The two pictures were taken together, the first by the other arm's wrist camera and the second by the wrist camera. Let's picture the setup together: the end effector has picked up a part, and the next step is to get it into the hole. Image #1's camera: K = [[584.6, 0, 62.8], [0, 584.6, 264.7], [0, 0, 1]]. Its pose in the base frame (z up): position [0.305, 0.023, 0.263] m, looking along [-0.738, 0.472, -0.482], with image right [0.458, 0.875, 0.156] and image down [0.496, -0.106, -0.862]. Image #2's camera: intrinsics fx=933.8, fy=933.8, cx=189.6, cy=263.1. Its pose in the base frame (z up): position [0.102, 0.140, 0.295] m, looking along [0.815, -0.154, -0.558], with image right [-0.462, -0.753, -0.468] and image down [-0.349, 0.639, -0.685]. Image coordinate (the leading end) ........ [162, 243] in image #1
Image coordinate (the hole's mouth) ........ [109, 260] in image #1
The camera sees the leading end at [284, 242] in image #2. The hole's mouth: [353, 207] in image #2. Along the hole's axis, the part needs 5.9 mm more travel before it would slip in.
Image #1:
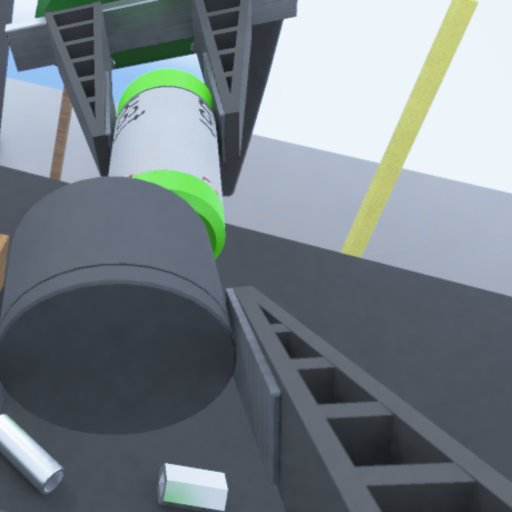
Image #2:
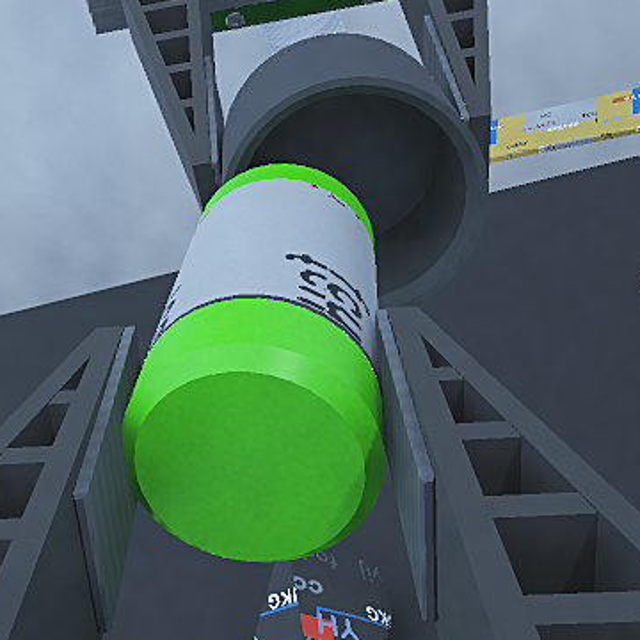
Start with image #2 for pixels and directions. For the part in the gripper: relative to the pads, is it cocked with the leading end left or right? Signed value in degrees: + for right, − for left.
5.2
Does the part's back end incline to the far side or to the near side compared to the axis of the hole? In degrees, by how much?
3.0 degrees to the near side
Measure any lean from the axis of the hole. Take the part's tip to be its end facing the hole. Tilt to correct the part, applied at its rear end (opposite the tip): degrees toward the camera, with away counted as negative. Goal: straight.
-3.0°
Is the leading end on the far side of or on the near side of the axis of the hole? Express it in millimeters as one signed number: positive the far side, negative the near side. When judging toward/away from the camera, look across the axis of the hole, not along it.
1.0
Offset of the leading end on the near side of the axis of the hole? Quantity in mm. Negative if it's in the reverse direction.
-1.0
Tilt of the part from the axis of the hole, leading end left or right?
right
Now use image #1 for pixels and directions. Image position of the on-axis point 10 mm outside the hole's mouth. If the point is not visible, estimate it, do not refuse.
[108, 231]
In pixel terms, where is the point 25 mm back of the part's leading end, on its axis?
[163, 177]
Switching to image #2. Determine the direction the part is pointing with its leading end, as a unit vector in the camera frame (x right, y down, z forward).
[0.16, -0.42, 0.89]
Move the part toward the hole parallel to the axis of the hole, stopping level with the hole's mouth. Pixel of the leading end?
[283, 227]
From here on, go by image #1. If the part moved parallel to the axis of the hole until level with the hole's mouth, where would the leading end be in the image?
[164, 261]
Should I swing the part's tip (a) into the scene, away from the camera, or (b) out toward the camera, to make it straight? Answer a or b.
b
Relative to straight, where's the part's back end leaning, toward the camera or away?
It's leaning toward the camera.
